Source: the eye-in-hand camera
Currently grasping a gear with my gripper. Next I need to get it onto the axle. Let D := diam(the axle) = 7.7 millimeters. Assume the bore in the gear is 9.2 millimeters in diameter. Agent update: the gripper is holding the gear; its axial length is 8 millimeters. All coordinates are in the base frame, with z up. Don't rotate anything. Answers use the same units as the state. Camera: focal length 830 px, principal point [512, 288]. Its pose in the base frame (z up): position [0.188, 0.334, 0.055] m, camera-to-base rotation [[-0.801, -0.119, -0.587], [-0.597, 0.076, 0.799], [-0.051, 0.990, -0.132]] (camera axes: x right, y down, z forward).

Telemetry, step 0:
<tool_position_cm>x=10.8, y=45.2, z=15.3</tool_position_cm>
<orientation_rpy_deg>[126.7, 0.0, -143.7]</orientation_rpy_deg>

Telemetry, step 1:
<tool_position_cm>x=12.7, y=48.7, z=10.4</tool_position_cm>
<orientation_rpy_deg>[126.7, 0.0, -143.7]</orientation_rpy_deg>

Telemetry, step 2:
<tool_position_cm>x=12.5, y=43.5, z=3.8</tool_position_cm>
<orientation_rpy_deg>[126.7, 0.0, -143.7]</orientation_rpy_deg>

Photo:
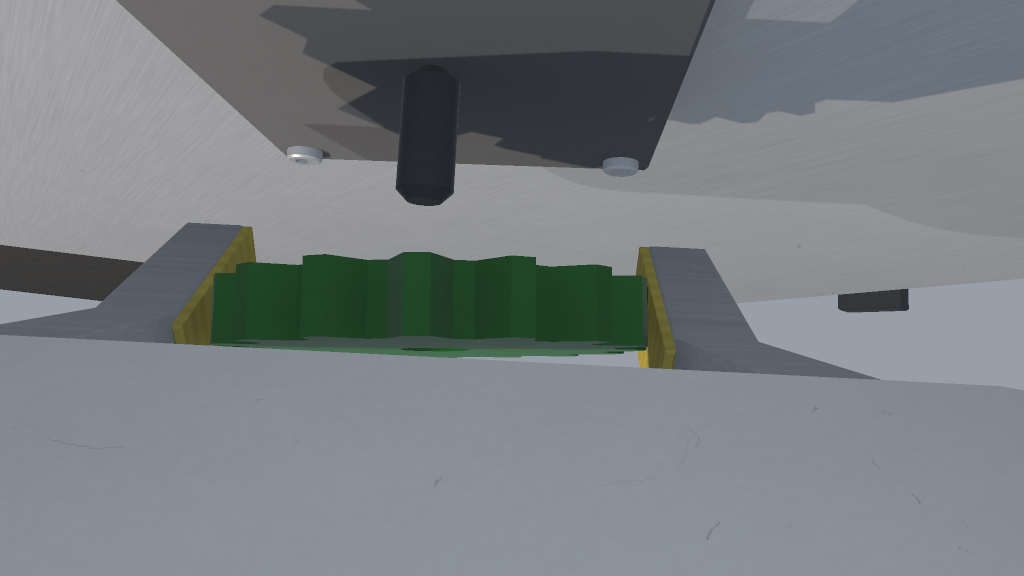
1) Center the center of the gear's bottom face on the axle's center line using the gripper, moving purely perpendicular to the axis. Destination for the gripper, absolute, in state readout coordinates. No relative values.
x=12.7, y=43.6, z=3.8
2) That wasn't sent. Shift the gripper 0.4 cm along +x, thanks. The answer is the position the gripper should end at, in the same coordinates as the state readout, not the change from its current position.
x=12.9, y=43.5, z=3.8
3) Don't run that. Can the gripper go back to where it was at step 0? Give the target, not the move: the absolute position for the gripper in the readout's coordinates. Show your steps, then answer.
Now at x=12.5, y=43.5, z=3.8
Move by x=-1.7, y=1.7, z=11.5
x: 12.5 - 1.7 = 10.8
y: 43.5 + 1.7 = 45.2
z: 3.8 + 11.5 = 15.3
Answer: x=10.8, y=45.2, z=15.3
